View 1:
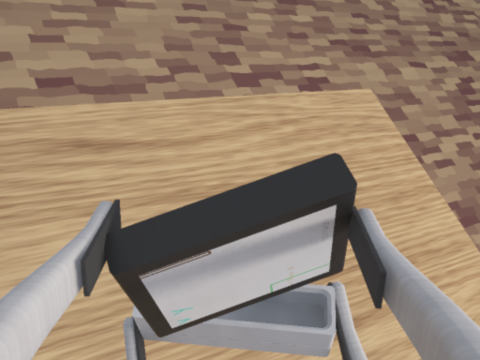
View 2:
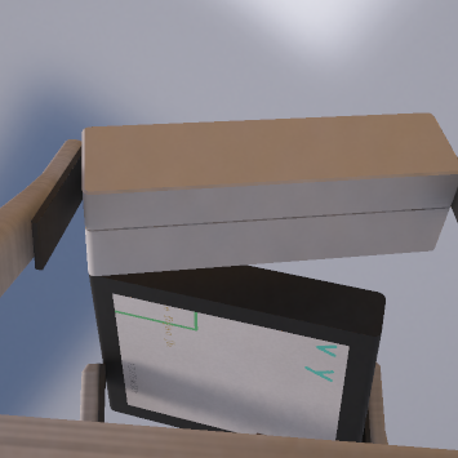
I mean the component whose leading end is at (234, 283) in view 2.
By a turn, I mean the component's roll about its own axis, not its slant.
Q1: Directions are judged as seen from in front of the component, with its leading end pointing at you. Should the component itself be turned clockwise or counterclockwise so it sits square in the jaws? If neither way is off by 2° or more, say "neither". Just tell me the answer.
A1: counterclockwise
